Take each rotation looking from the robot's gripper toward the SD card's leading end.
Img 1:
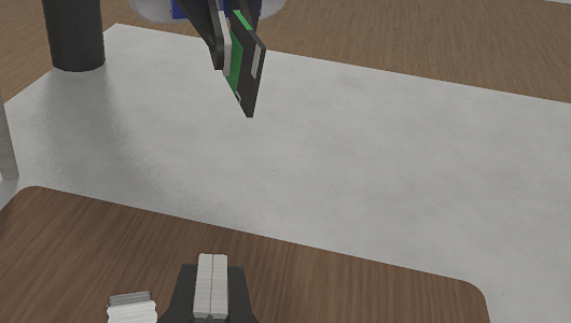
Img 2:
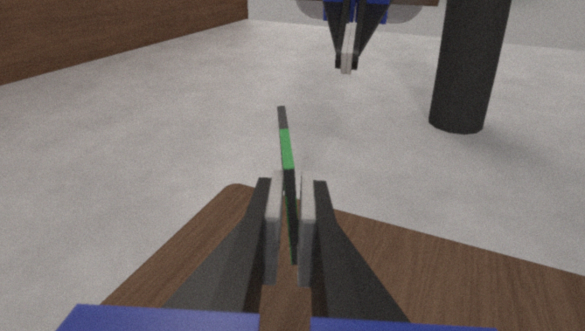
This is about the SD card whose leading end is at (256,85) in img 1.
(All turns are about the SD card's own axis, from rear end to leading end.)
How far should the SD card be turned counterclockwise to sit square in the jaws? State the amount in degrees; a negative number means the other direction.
-6
